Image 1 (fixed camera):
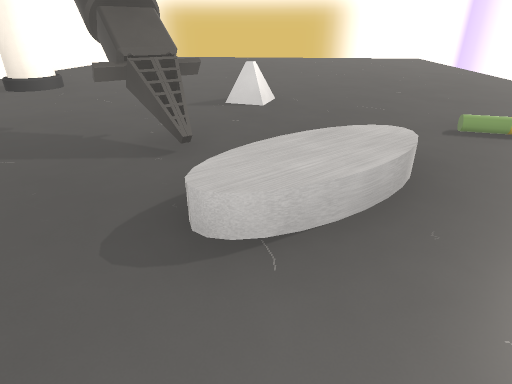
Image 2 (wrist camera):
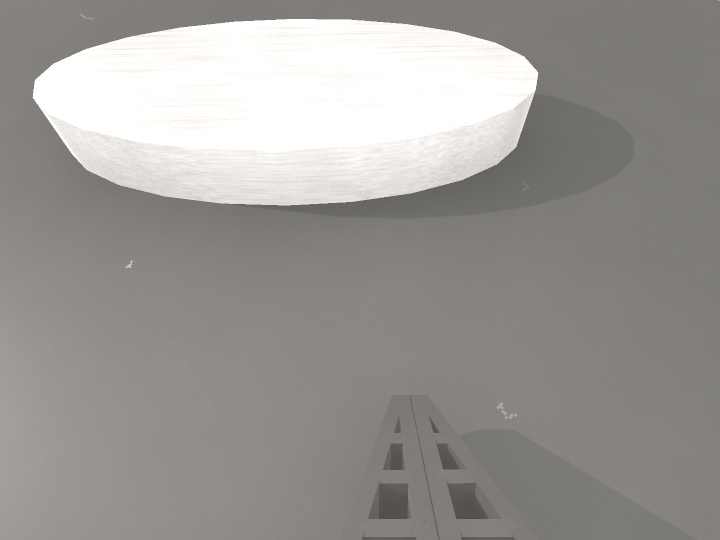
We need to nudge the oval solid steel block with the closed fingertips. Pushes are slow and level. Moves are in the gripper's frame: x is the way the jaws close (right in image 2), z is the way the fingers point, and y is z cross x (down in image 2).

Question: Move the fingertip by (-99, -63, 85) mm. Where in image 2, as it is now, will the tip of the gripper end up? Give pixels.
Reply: (120, 120)

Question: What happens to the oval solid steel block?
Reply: It slides, and turns clockwise by about 15° (seen from above).
